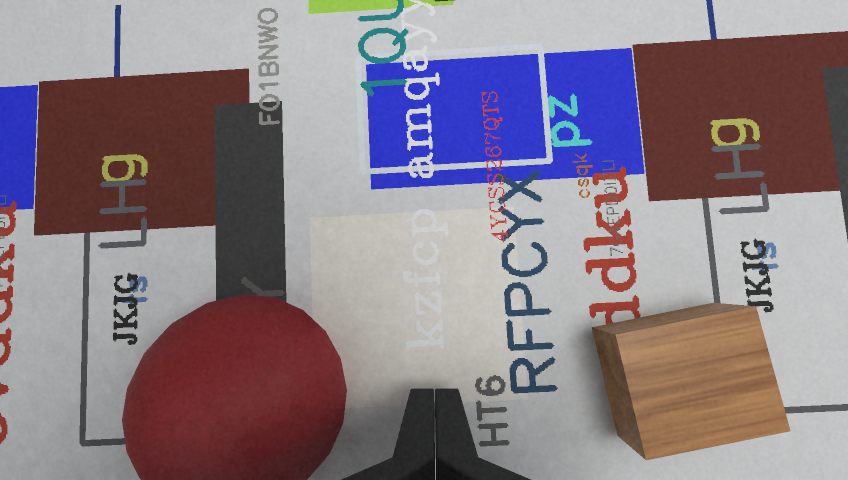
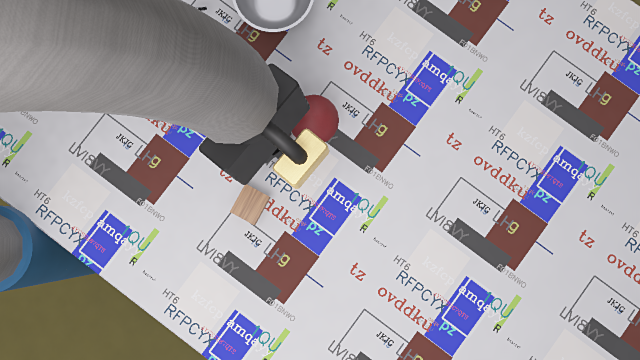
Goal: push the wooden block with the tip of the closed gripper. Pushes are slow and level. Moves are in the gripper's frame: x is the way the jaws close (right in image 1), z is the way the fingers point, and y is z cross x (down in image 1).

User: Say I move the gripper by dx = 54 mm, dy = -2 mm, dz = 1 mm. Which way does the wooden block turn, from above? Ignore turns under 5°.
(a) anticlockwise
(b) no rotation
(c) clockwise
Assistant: a
